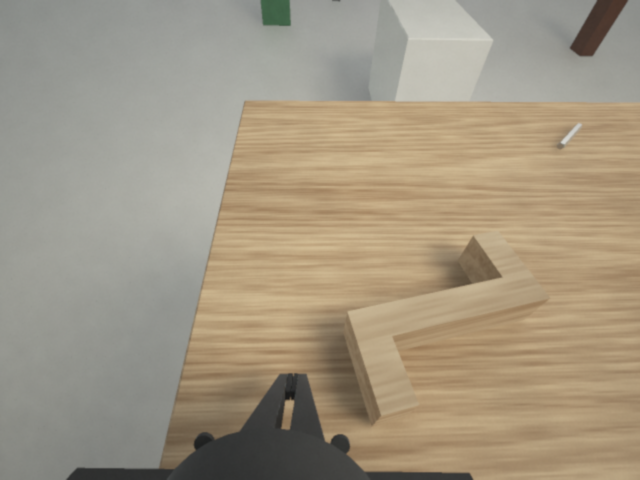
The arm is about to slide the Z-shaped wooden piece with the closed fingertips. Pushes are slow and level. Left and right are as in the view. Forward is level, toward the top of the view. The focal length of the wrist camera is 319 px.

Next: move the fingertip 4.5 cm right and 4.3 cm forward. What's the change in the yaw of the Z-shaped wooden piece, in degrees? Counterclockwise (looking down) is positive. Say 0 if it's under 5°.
-10
